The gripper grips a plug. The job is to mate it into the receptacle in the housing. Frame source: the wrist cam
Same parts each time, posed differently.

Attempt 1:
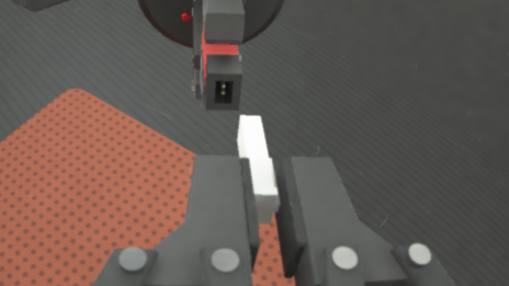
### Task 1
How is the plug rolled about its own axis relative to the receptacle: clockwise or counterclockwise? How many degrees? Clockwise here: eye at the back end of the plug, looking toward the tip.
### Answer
0°
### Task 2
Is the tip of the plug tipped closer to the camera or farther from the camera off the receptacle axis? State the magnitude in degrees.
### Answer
0°
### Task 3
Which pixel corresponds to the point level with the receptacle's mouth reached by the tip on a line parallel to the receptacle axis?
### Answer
[239, 78]

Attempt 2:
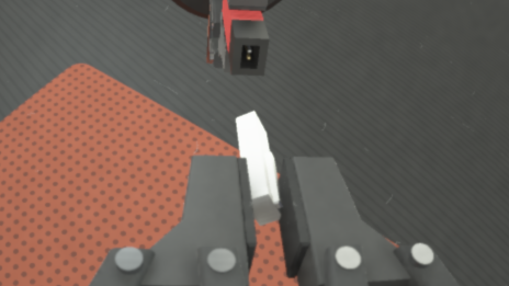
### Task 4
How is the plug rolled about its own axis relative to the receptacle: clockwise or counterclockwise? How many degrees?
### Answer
Counterclockwise, 29°
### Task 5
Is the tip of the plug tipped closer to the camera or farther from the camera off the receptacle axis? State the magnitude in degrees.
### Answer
0°
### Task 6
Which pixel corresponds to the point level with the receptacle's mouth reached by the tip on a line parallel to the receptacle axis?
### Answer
[240, 63]

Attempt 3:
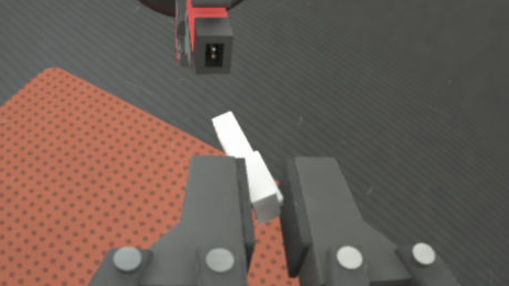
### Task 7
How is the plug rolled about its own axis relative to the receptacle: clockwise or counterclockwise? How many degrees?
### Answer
Counterclockwise, 18°
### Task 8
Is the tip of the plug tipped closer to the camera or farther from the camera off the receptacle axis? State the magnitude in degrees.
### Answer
Closer, 3°
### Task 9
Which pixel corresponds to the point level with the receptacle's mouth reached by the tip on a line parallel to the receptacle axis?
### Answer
[213, 66]

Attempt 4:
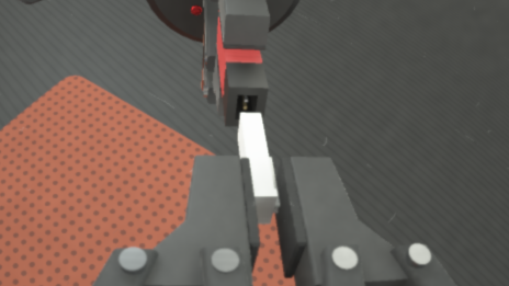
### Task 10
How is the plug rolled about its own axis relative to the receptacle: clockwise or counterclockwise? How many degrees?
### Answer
0°
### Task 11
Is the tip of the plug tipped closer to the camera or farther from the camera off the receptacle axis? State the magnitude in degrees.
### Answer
0°
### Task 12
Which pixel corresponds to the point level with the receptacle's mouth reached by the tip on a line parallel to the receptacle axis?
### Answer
[246, 107]

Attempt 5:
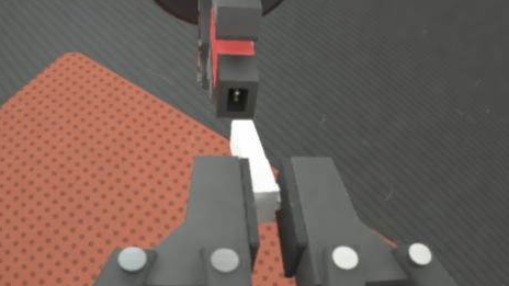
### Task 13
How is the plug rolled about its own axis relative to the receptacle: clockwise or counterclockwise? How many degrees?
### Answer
0°
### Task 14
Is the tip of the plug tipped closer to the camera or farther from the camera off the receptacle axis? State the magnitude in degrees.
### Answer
Farther, 10°
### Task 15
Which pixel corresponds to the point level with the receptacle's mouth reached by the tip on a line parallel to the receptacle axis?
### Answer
[237, 106]

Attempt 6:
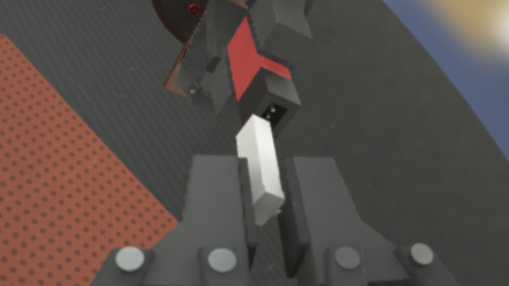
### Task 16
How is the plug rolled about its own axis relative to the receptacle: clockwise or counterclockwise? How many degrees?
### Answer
Clockwise, 2°
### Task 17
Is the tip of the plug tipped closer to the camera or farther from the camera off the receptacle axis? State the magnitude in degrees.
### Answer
Farther, 2°
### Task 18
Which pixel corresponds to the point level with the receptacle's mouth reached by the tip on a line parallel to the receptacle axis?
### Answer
[250, 120]

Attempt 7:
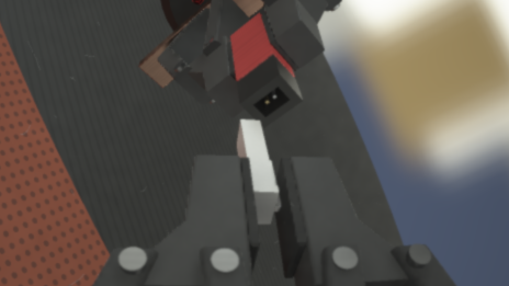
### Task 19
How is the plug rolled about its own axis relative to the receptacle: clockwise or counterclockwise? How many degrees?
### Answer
Counterclockwise, 43°
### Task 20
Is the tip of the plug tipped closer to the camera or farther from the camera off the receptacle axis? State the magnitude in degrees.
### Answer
0°
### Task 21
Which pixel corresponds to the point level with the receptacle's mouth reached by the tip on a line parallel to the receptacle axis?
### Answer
[246, 120]

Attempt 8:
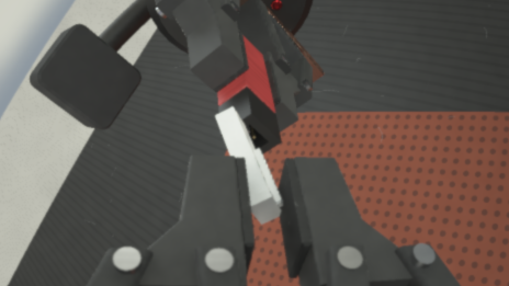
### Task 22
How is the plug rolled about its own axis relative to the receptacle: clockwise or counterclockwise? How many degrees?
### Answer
Clockwise, 17°
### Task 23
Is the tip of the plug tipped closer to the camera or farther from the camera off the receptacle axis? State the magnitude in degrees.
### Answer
Closer, 9°
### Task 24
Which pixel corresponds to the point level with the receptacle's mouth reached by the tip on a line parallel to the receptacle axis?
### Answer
[229, 116]
